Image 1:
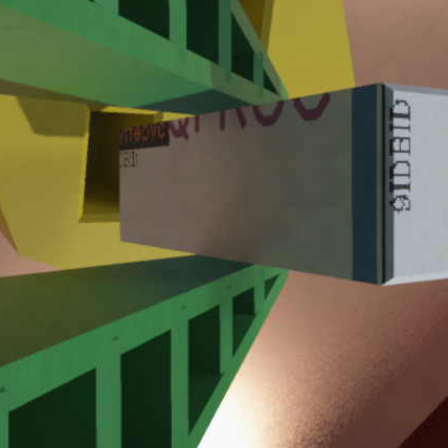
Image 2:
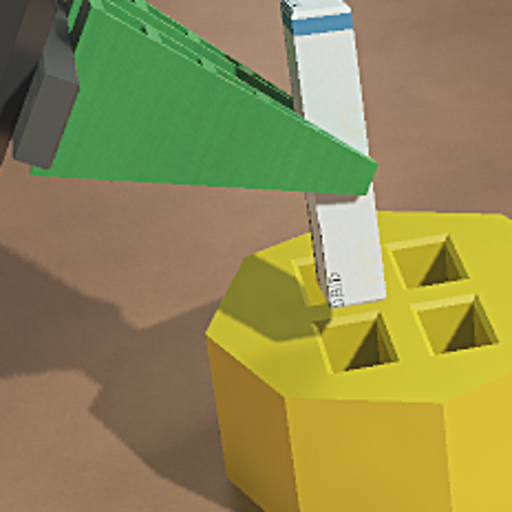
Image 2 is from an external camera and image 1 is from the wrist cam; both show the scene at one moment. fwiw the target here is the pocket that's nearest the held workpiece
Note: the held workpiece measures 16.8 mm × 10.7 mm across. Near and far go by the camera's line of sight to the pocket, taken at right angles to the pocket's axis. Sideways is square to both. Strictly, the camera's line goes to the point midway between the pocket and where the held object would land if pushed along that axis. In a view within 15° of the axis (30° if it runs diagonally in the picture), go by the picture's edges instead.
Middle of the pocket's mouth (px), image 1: (121, 165)
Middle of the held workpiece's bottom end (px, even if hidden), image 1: (150, 185)
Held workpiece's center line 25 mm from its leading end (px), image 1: (237, 184)
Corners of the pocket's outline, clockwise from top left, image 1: (92, 111), (157, 115), (147, 214), (84, 216)
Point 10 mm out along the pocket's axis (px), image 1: (145, 178)
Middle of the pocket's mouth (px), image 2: (354, 341)
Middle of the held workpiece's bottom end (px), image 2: (351, 293)
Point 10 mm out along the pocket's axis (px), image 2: (349, 297)
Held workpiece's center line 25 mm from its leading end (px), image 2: (335, 166)
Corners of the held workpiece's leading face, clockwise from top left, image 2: (321, 286), (369, 278), (382, 300), (333, 308)
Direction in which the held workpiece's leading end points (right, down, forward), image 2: [0.08, 0.95, 0.29]
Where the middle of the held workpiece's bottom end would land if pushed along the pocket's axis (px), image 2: (357, 343)
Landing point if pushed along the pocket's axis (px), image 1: (122, 169)
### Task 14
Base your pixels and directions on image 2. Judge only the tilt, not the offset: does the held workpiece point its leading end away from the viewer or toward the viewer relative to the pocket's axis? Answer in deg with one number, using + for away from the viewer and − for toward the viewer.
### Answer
-13.5
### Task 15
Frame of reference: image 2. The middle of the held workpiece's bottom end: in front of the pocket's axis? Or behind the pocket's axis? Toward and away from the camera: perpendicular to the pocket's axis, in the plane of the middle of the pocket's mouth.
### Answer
In front
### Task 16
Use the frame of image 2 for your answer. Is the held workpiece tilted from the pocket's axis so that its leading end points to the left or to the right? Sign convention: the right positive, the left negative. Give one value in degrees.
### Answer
1.0
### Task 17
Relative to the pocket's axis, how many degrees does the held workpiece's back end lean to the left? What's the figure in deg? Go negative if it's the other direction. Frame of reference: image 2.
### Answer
1.0
